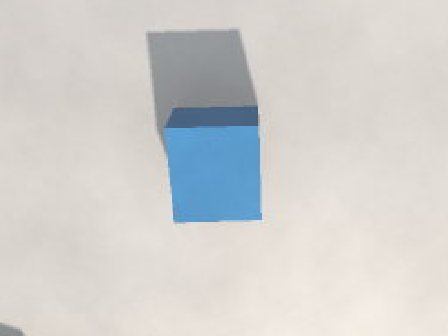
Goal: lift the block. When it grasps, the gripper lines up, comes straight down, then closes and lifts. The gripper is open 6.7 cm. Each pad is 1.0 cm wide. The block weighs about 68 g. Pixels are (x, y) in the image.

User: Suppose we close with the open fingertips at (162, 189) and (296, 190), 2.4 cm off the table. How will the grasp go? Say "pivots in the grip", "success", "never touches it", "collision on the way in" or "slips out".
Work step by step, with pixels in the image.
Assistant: Way in: clear.
The fingers overlap it by 1.4 cm from their tips.
Width at the pads: 4.3 cm
Once gripped, the pads press on it about 5° from head-on.
Weight: about 68 g
Center of mass: (216, 163), 1.2 cm horizontally from the middle of where it's gripped
The pads can hold that.
Answer: success
